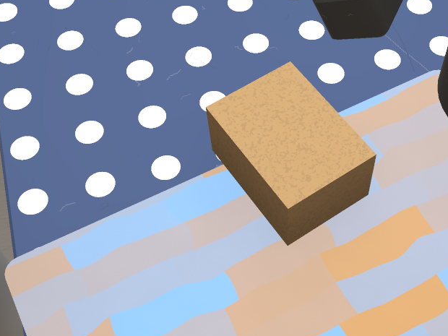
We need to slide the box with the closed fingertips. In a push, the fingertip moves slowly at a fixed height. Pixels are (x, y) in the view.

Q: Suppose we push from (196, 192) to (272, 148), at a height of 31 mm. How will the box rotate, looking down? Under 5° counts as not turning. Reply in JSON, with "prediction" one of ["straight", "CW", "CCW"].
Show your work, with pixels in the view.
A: In the view, it goes mostly right.
The center of mass is at (288, 152). Projected to the push's height, it's at (289, 139).
The push's line passes through the center of mass.
Pushing right, through the center of mass, slides it with almost no turn.
Answer: {"prediction": "straight"}
